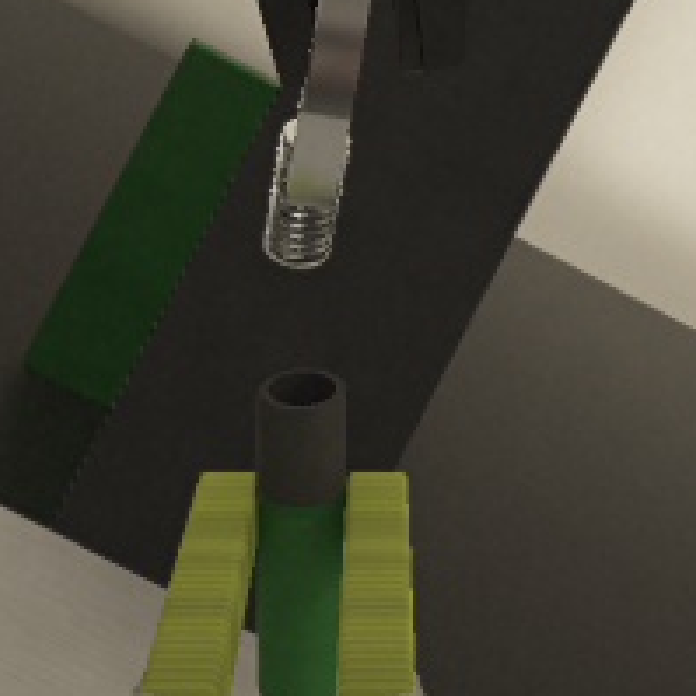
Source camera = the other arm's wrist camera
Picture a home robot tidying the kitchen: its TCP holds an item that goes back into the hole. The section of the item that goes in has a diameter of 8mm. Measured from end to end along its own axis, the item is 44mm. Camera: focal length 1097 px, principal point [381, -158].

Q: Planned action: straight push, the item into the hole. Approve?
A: No. Swing the item's tail end 9° to the left and 14° further from the camera, pivoting on its leading end. Shift the item 1 mm to the right and 9 mm further from the camera. Then guide it straight in.
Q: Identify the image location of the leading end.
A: [296, 248]
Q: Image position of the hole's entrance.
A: [302, 388]
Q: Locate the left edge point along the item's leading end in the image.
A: [263, 245]
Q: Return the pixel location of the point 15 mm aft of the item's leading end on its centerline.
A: [316, 132]
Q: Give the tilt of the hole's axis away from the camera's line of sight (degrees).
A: 63
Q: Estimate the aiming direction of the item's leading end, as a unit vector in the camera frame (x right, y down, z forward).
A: [-0.17, 0.96, 0.24]
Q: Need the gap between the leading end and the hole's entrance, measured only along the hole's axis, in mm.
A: 21
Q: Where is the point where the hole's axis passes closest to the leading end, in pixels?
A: [302, 220]
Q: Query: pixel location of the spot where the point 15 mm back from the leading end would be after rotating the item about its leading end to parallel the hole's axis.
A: [296, 118]
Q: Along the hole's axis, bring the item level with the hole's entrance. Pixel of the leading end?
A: [296, 428]
